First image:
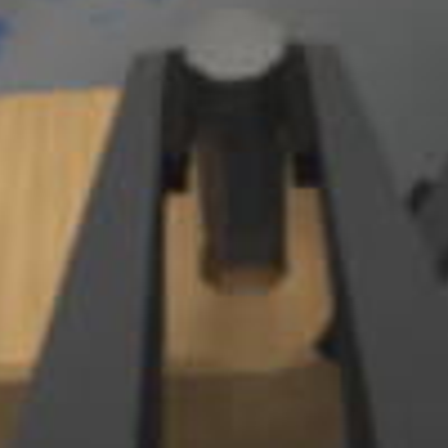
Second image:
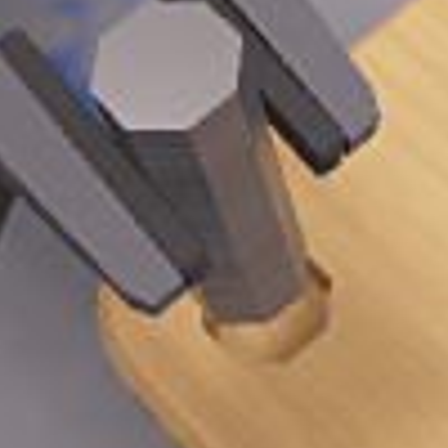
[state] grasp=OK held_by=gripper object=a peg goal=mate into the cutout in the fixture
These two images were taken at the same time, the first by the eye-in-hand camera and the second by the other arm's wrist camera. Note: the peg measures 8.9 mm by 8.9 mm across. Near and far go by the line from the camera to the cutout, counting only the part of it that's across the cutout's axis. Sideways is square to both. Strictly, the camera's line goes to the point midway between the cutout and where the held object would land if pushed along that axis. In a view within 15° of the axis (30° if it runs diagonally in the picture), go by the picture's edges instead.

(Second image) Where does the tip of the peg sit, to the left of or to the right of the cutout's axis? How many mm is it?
0 mm
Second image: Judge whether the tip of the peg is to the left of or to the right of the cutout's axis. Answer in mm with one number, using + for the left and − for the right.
0
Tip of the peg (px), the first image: (245, 232)
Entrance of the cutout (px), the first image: (243, 262)
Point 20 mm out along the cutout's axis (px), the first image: (237, 145)
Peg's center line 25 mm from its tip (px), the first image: (235, 70)
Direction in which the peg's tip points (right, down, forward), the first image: [0.02, 0.72, 0.70]
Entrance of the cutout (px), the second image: (265, 302)
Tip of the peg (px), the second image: (246, 270)
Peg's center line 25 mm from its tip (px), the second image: (177, 95)
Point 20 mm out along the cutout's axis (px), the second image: (216, 180)
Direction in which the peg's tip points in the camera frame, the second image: [-0.01, 0.52, 0.85]
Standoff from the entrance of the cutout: 6 mm
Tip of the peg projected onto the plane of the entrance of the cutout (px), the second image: (260, 302)
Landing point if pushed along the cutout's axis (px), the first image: (247, 264)
